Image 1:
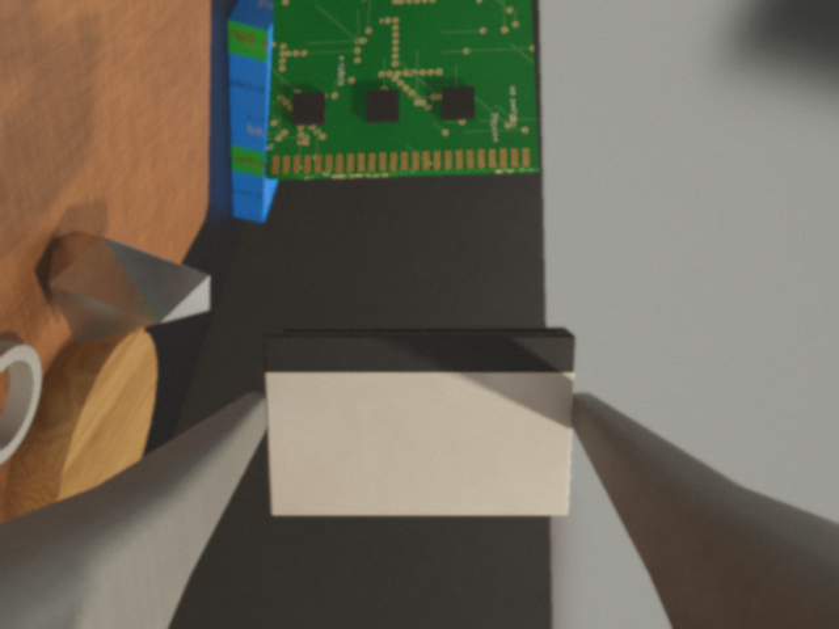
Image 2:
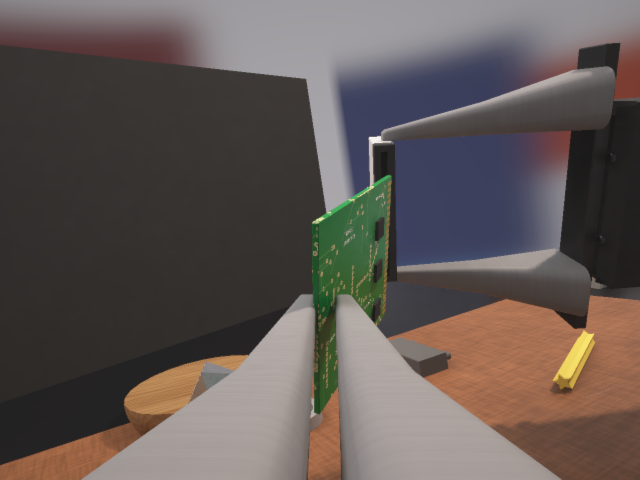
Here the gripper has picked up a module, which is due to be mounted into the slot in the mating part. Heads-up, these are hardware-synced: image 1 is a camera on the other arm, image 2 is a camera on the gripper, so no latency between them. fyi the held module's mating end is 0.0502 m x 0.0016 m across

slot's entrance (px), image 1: [419, 330]
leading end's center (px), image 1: [400, 174]
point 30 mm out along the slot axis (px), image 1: [419, 166]
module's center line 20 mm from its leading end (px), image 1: [400, 76]
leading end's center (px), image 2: [386, 248]
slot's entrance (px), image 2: [385, 216]
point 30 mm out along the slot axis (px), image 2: [393, 238]
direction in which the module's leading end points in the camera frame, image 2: [0.41, -0.30, 0.86]
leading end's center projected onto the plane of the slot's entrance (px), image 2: [379, 225]
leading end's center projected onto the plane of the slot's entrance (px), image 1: [400, 328]
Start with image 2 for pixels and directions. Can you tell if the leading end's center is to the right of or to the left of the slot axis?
left
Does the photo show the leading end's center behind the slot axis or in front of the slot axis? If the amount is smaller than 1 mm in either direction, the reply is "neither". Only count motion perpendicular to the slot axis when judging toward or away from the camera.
behind
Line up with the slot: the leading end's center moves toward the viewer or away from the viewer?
toward
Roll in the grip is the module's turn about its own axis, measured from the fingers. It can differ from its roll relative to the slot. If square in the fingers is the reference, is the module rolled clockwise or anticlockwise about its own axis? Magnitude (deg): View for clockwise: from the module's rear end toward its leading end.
0 deg
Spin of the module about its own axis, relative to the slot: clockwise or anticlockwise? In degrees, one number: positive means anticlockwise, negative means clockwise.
-4
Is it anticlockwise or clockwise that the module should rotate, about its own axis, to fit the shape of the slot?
anticlockwise
